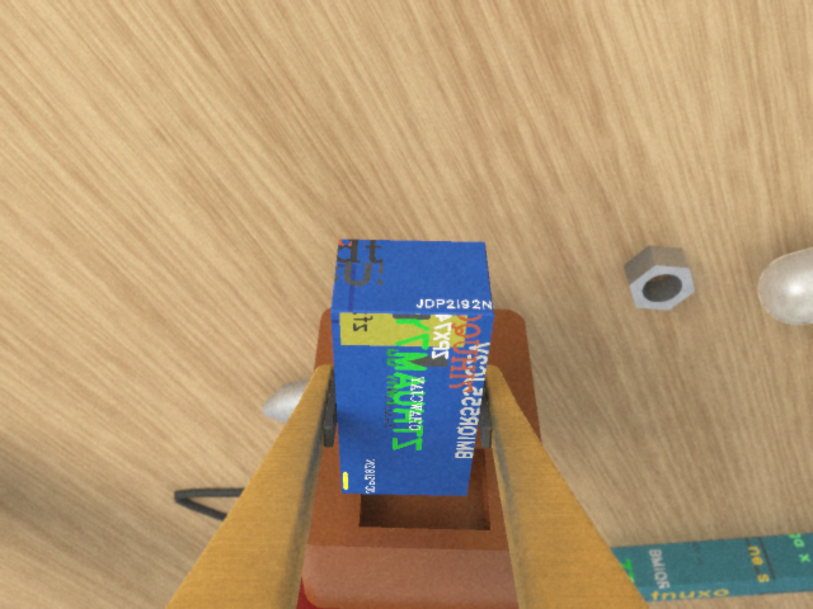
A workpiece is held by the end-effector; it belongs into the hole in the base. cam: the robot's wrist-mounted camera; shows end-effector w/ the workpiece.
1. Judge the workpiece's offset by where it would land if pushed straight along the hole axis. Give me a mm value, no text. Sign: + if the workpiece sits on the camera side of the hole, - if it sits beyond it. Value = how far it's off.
-1.5
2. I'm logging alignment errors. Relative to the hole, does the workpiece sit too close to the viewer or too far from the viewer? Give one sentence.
It sits too far from the viewer.
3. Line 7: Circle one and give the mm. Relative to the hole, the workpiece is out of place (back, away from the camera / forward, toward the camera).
Back, away from the camera, 1.5 mm
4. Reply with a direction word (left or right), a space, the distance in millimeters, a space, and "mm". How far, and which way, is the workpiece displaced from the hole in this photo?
left 5.4 mm
